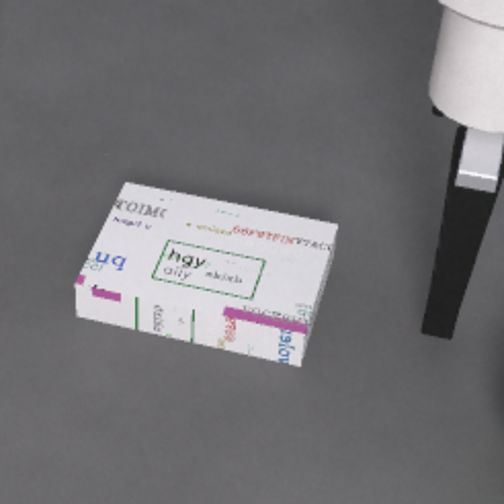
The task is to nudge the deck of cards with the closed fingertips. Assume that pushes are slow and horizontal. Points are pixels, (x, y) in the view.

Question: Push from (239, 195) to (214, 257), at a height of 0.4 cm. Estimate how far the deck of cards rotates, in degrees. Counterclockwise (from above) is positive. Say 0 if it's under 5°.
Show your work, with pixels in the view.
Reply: In the view, it goes mostly down.
The center of mass is at (208, 269). Projected to the push's height, it's at (208, 278).
The push's line passes through the center of mass.
Pushing down, through the center of mass, slides it with almost no turn.
Answer: 0
